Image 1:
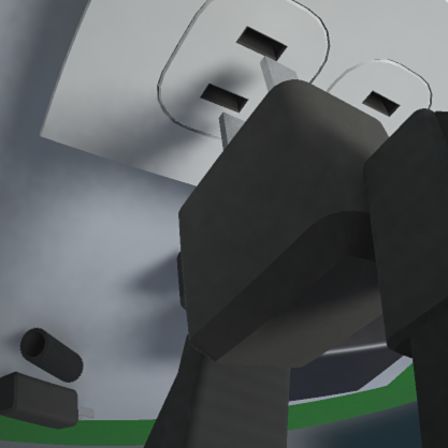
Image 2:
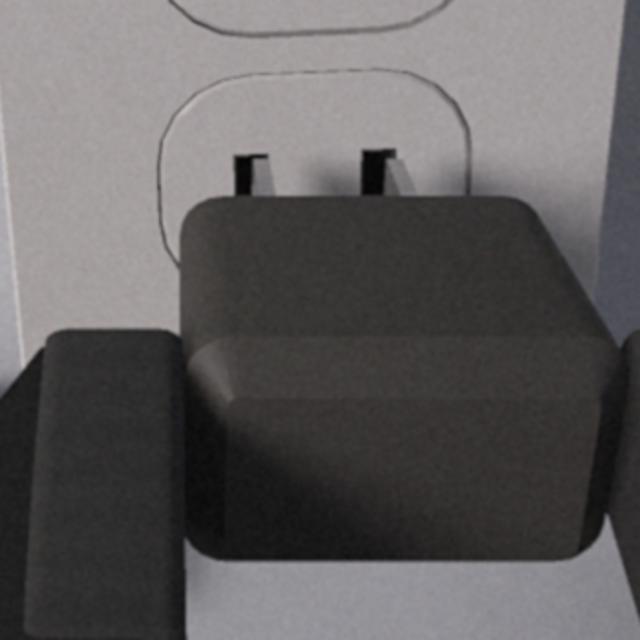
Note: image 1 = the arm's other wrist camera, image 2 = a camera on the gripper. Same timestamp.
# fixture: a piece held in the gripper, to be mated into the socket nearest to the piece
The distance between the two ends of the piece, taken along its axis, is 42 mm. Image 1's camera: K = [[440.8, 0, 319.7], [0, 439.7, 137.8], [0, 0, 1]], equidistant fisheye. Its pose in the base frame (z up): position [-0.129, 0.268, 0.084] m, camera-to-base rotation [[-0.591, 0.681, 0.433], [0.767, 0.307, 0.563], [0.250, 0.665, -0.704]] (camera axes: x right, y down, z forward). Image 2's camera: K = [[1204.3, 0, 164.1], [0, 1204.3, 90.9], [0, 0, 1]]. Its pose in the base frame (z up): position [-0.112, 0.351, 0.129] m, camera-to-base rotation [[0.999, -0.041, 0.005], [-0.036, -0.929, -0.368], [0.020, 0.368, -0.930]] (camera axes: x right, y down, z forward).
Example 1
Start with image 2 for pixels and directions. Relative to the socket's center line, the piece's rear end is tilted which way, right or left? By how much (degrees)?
left, 1°

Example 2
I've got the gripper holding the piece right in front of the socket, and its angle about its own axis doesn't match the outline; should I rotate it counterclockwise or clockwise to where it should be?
Rotate it 2° counterclockwise.

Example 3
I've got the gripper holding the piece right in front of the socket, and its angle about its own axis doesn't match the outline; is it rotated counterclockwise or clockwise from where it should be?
It's rotated 2° clockwise from where it should be.

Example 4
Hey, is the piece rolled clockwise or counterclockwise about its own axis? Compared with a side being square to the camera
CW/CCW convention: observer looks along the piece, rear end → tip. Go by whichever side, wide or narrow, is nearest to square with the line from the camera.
clockwise

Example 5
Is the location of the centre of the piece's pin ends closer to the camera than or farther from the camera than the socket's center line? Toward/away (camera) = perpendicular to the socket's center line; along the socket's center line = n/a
closer

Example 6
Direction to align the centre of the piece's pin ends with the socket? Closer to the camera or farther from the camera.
farther
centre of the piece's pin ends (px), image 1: (255,93)
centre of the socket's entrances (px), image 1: (242,72)
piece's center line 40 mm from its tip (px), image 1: (314,308)
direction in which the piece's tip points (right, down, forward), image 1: [-0.26, -0.65, 0.72]
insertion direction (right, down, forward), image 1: [-0.25, -0.66, 0.70]
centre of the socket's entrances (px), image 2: (314,189)
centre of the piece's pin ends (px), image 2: (325,187)
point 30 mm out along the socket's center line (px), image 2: (367,360)
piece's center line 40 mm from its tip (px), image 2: (401,461)
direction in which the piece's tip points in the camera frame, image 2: [0.00, -0.38, 0.93]
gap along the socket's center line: 4 mm
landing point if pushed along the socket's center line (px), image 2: (319,167)
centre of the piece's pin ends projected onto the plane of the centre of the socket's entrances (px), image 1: (252,79)

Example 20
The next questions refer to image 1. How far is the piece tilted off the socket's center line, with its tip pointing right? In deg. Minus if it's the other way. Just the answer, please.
0

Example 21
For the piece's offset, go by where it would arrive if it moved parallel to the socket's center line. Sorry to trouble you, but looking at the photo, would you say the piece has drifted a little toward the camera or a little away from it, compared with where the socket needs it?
away

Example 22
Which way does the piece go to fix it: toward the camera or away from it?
Toward the camera, 2 mm.
